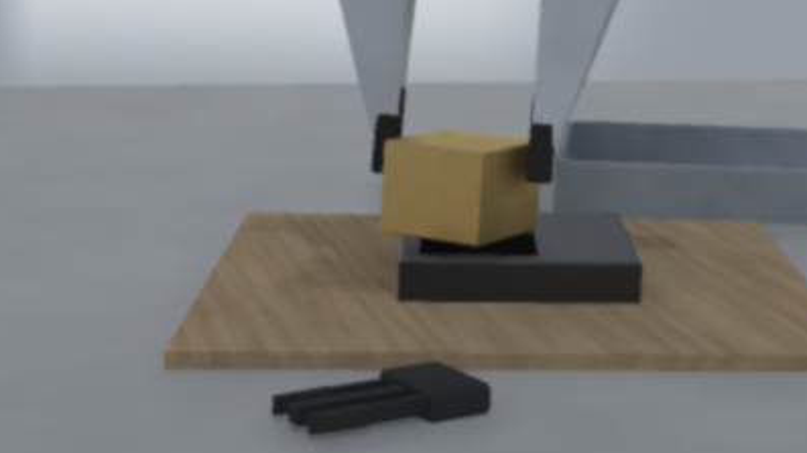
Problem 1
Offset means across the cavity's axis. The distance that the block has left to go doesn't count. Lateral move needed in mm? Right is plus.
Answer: 6 mm
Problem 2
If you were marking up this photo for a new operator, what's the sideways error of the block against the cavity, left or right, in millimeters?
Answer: Left, 6 mm
